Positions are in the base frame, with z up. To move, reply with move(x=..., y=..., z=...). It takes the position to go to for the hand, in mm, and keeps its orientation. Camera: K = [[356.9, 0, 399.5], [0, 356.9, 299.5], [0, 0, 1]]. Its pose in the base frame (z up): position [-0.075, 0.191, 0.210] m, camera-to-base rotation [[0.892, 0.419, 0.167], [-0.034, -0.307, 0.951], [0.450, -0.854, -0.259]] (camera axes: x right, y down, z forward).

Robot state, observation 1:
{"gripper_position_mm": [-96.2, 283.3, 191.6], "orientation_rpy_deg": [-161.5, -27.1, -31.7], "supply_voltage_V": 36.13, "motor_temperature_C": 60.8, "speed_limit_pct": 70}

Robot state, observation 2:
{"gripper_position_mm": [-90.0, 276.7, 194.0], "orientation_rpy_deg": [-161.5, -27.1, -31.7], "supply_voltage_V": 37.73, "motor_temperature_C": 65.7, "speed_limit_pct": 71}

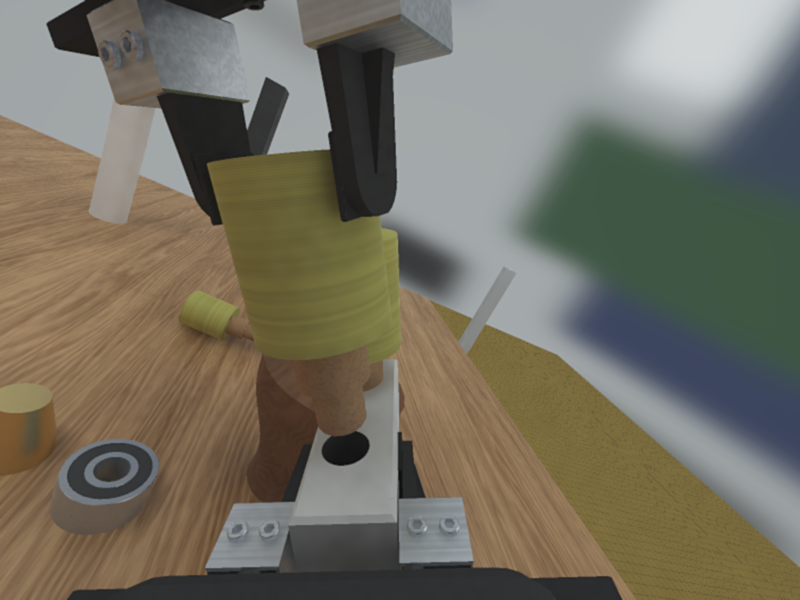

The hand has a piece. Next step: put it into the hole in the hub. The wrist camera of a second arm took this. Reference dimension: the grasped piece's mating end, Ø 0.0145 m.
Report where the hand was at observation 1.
[-96.2, 283.3, 191.6]
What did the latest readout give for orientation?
[-161.5, -27.1, -31.7]
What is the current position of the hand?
[-90.0, 276.7, 194.0]
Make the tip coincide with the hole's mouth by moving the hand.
move(x=-85.0, y=277.2, z=185.0)
